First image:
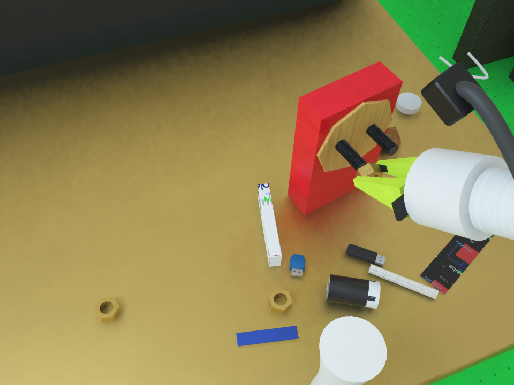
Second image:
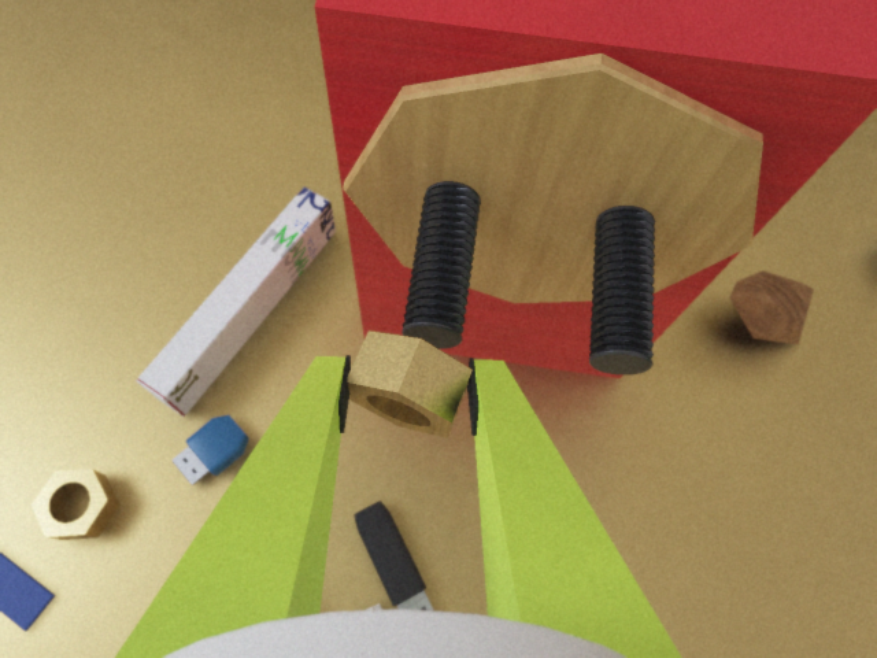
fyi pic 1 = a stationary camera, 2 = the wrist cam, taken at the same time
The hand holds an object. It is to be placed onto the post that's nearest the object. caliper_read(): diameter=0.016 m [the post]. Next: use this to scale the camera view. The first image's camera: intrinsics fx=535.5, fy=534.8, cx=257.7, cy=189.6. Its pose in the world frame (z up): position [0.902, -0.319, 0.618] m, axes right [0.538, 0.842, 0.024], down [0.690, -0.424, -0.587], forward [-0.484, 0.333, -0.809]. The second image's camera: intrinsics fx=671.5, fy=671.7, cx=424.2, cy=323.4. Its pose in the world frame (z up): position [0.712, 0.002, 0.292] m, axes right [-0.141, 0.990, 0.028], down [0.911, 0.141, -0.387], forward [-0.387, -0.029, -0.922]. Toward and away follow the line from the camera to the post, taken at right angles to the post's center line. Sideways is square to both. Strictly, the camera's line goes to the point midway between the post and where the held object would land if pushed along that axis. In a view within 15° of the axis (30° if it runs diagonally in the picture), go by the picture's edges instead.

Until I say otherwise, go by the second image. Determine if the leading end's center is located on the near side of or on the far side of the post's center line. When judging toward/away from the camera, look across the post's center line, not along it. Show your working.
The second image: leading end at [419, 360], post at [431, 337]
The first image: leading end at [366, 170], post at [362, 167]
Let g be the gap along the axis, d the offset away from the second image's camera, and s the offset to the right in the second image
s ≈ -2.1 mm
In the second image it looks 5.7 mm out along the axis: 0.93 g + 0.37 d = 5.7
In the first image it looks 1.1 mm across the axis (right is positive): -0.57 d + 0.82 s = 1.1
Solving: g = 8.1 mm, d = -5.0 mm
So: near side
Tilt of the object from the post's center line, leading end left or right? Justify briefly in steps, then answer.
Leading end at [419, 360]
10 mm back along its center line: [404, 397]
If it were straight, that would be at [413, 399]
The difference has a component of 9.7 px left
At about 4.26 px/mm, that's 9.7 / 4.26 = 2.3 mm
Its tail end leans asin(2.3 / 10) = 13° that way, so its leading end points right
So: right
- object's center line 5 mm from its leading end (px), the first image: [368, 173]
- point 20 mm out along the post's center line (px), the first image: [373, 179]
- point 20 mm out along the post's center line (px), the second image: [420, 414]
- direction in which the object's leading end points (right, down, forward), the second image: [0.36, -0.86, 0.37]
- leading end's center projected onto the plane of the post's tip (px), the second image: [424, 329]
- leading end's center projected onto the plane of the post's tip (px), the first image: [361, 165]
